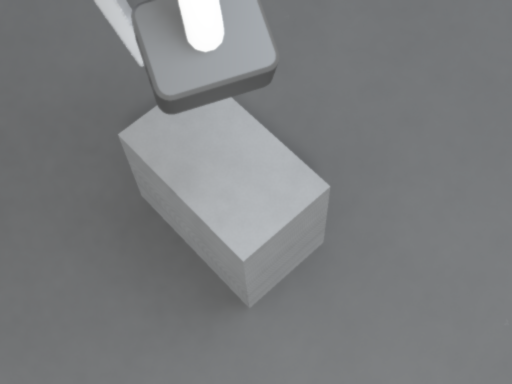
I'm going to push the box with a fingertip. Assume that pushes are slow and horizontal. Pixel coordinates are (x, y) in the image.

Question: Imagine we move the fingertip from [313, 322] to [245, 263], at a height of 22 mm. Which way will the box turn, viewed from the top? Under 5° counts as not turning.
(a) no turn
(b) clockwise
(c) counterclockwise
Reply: b
